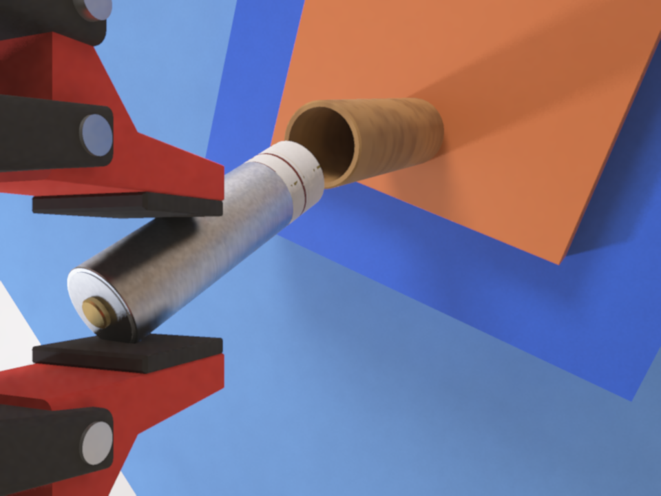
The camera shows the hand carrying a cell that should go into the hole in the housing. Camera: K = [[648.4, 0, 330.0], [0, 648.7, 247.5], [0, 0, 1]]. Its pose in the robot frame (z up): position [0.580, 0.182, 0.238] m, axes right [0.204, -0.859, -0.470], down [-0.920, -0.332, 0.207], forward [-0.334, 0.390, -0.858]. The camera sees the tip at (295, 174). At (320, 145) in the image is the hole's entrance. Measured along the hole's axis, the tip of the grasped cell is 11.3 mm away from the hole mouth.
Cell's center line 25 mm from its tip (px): (212, 231)
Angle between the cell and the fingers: 32 degrees
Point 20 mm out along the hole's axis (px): (269, 153)
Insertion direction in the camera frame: [0.47, -0.21, 0.86]
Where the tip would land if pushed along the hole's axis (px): (322, 168)
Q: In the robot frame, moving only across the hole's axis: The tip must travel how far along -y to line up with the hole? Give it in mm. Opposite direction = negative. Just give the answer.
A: -1.5
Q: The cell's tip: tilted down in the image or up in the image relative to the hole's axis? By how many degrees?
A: 16 degrees up
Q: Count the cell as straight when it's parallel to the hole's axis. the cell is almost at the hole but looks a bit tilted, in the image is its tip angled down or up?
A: its tip is angled up.
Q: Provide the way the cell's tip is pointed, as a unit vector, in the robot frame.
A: [0.31, -0.03, -0.95]
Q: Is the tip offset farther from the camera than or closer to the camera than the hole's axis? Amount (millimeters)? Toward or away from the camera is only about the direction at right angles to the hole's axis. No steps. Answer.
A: 0.6 mm farther
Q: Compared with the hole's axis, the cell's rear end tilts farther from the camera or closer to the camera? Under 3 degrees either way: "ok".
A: Farther
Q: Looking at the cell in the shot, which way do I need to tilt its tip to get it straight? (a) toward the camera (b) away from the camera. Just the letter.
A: b
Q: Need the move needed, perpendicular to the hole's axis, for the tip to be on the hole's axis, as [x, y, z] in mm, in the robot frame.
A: [4.7, 1.5, 0.0]
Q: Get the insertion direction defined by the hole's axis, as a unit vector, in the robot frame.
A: [0.00, 0.00, -1.00]
